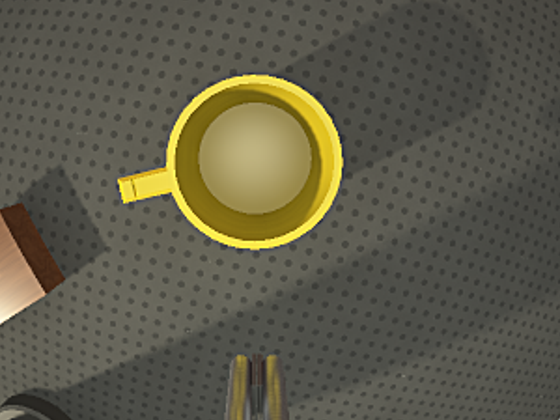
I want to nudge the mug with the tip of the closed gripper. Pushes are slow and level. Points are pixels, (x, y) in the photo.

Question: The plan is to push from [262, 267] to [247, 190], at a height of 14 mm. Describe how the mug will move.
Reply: It slides along with almost no turn.
